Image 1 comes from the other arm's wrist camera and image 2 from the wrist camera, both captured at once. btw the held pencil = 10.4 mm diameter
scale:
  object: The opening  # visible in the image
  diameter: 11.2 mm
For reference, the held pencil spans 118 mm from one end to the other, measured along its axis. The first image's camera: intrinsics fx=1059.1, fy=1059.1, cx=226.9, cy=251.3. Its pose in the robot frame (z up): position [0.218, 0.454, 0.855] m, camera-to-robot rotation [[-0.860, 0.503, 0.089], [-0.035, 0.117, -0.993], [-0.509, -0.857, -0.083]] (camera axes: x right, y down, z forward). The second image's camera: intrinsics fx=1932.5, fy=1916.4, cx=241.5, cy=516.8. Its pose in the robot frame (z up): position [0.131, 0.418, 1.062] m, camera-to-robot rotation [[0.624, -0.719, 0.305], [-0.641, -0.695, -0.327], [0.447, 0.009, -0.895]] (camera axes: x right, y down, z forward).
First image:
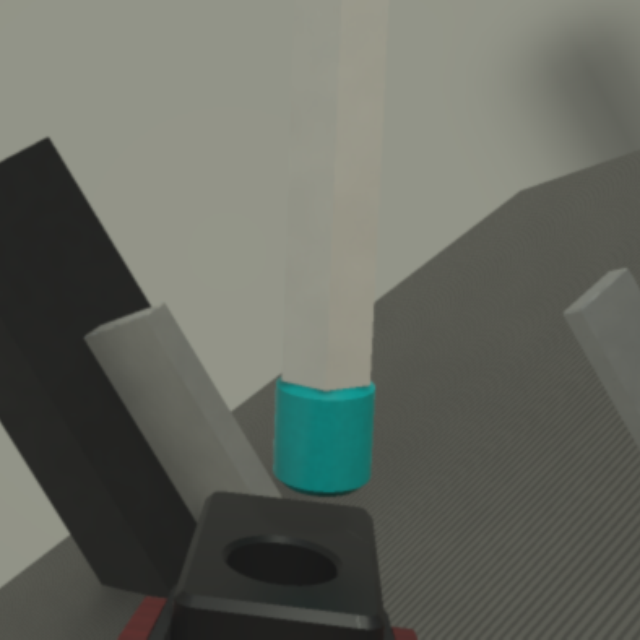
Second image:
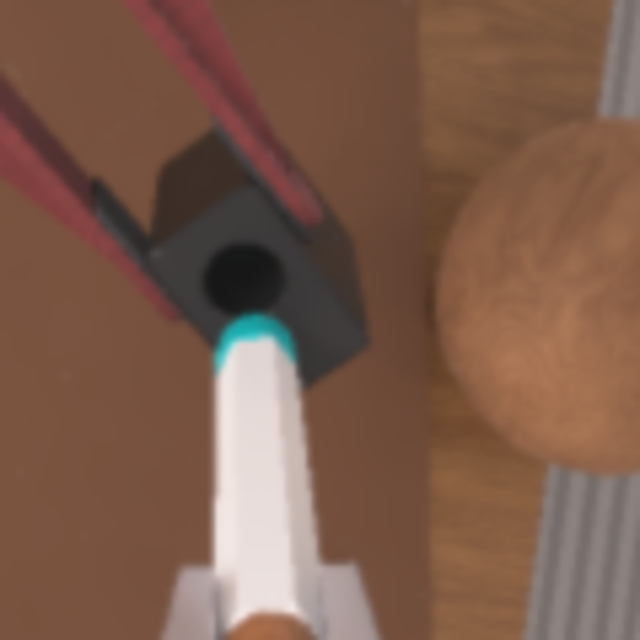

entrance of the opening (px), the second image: [244, 283]
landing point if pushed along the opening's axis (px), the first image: [316, 535]
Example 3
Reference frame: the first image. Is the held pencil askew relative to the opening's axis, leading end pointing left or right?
right
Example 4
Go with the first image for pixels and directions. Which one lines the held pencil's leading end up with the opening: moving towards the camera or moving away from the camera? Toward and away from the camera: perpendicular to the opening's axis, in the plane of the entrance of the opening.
towards
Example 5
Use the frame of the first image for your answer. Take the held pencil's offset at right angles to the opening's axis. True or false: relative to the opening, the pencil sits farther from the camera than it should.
True
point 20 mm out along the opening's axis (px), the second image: [244, 330]
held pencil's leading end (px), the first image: [321, 481]
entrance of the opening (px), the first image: [282, 559]
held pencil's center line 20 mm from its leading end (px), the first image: [328, 299]
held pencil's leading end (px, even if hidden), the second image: [256, 350]
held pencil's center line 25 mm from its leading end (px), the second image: [258, 400]
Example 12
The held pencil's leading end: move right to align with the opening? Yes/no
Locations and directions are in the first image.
no
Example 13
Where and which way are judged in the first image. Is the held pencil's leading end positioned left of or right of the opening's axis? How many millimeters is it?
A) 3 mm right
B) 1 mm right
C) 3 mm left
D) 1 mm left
A
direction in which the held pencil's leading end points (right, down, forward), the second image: [-0.01, -0.34, 0.94]
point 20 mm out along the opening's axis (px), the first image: [301, 366]
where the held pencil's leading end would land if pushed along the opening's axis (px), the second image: [255, 335]
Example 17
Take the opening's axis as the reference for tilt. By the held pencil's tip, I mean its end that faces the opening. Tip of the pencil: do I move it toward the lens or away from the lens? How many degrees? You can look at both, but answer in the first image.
Toward the lens, 4°
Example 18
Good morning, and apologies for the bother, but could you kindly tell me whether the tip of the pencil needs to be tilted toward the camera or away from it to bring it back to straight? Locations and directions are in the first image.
Toward
